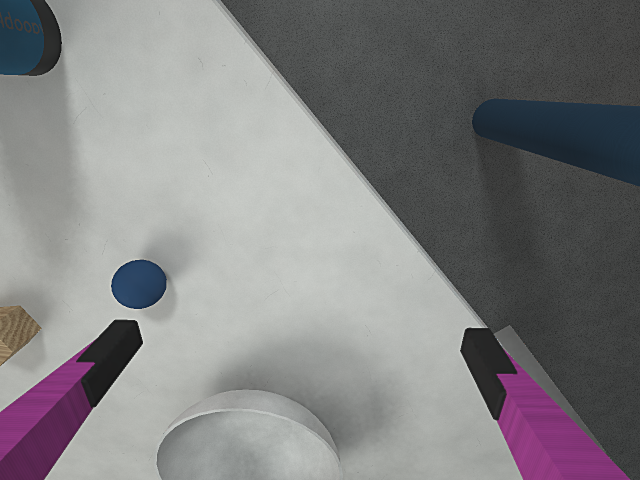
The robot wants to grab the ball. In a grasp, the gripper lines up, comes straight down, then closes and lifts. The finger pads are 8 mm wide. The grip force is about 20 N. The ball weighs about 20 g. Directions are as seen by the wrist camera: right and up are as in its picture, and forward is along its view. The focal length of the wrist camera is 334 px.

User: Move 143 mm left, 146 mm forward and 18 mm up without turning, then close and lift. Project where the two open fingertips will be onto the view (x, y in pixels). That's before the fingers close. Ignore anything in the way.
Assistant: (57, 257) and (194, 259)

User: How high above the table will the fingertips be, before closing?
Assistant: 25 mm

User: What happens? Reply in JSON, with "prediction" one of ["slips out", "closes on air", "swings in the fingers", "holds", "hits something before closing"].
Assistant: {"prediction": "closes on air"}

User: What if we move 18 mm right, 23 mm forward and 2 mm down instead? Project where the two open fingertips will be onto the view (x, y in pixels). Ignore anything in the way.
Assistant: (214, 321) and (481, 327)

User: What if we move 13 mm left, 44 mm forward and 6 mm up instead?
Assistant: (164, 294) and (394, 299)

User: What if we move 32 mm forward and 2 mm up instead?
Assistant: (180, 306) and (429, 312)

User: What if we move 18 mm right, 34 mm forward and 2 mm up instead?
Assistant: (222, 306) and (469, 311)
